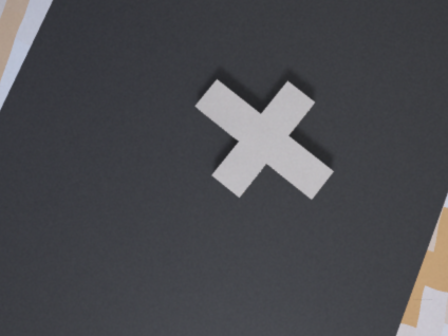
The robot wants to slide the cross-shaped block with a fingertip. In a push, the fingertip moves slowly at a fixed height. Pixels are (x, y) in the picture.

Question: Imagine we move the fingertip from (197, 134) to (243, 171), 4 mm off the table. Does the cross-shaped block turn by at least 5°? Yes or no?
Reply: Yes

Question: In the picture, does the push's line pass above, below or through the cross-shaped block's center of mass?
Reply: Below it

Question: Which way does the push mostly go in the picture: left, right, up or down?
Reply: right
